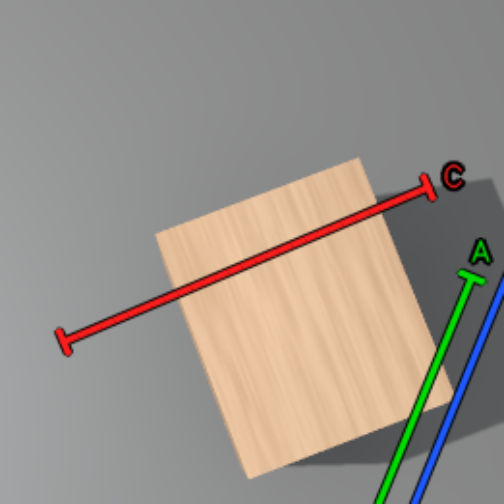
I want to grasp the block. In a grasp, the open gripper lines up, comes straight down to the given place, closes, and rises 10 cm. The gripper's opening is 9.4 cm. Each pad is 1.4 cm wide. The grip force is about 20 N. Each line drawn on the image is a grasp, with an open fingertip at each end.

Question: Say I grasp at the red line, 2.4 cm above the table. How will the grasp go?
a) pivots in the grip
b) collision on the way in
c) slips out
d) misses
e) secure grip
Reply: e
